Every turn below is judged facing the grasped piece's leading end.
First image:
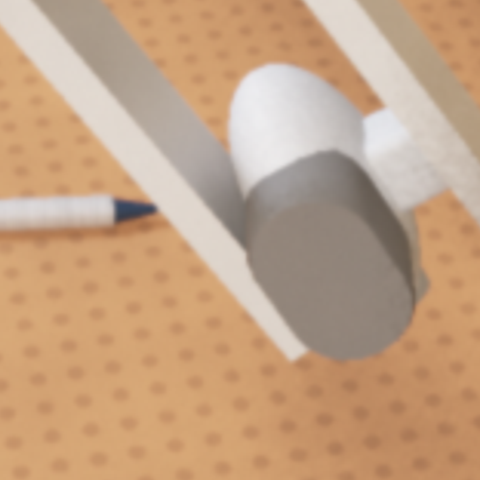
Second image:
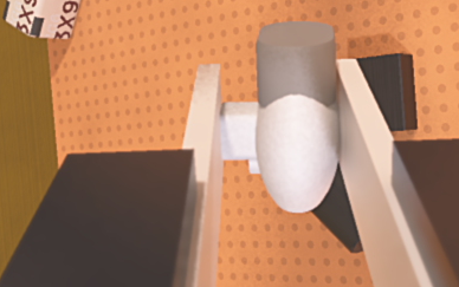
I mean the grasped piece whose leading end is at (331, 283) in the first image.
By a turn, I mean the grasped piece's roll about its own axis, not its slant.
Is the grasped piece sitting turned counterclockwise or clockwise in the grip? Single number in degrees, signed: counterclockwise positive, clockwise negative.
-5
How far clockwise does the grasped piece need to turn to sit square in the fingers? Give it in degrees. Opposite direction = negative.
-5
